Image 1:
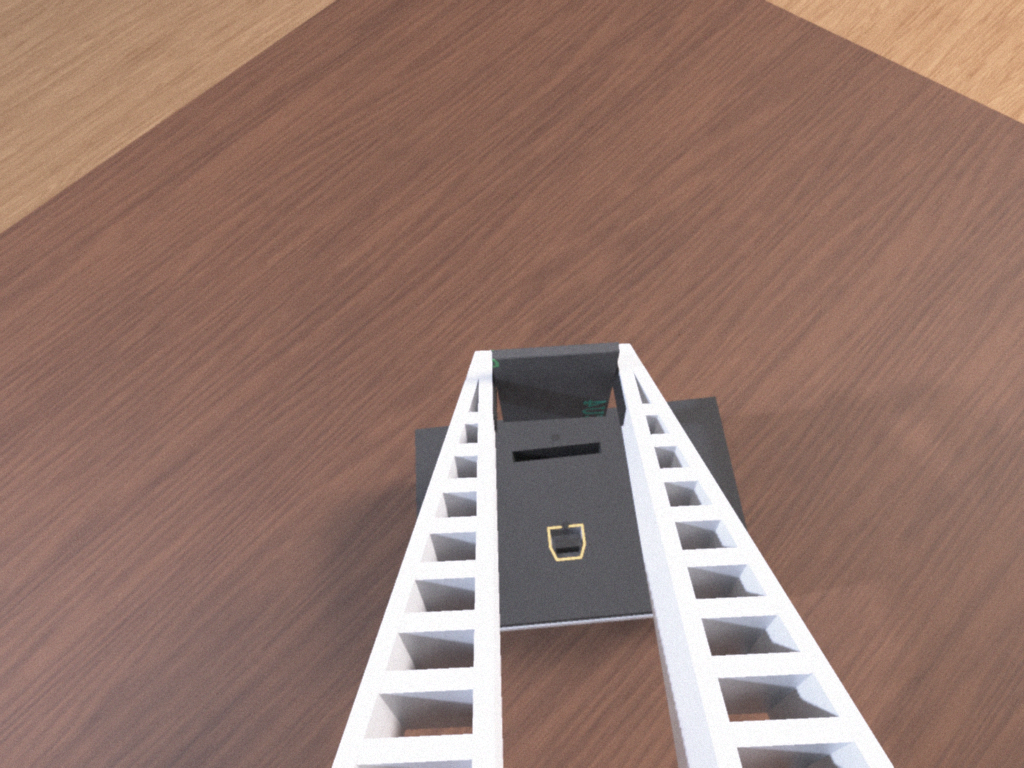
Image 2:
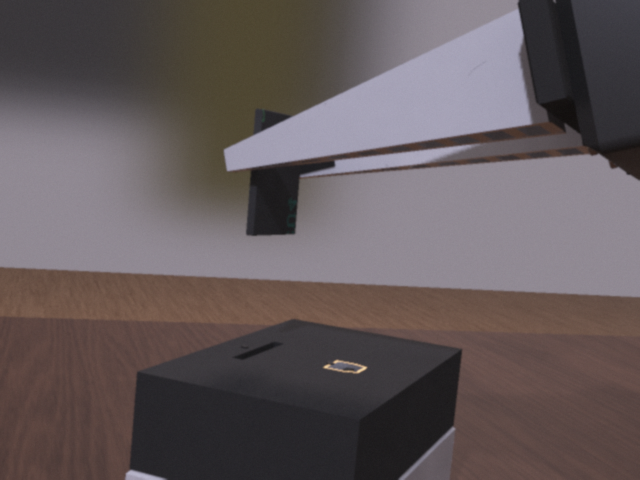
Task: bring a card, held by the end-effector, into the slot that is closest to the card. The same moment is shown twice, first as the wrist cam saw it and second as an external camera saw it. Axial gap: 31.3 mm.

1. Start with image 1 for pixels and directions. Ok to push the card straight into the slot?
Not yet. Swing the card's upper end 2 deg left, pivoting on its lower end. Roll it 2 deg counterclockwise, as seen from its upper end. Then push it straight in.
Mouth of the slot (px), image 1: [556, 452]
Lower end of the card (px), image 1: [554, 415]
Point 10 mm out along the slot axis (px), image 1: [555, 441]
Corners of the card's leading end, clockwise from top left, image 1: [503, 414], [604, 408], [605, 416], [503, 422]
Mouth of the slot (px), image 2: [259, 350]
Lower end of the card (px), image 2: [271, 234]
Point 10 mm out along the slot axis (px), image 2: [262, 313]
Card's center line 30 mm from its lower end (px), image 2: [280, 121]
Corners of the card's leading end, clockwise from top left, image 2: [245, 235], [288, 233], [295, 234], [253, 235]
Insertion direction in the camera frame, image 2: [-0.10, 0.99, 0.10]
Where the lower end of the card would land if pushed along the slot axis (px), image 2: [260, 350]
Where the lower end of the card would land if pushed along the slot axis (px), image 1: [557, 453]
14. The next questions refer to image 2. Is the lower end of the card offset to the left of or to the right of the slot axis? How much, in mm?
0 mm
